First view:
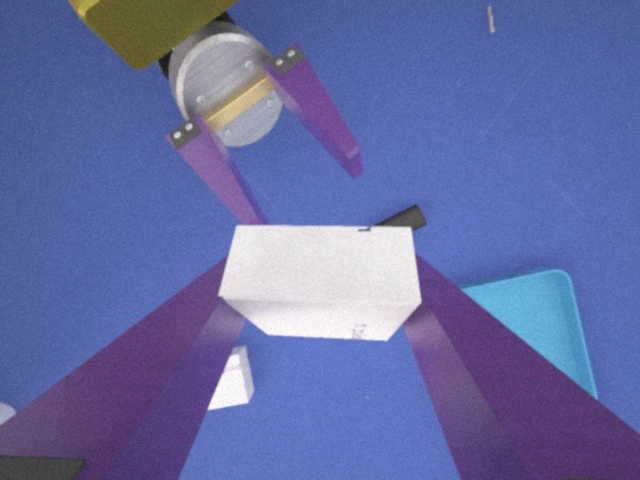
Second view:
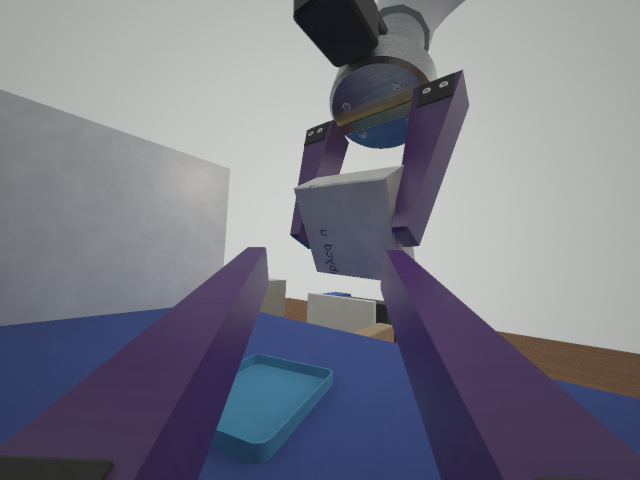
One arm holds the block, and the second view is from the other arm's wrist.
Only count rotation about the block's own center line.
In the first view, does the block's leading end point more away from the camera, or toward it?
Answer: Away
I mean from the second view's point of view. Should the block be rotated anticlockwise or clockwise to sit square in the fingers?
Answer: Anticlockwise
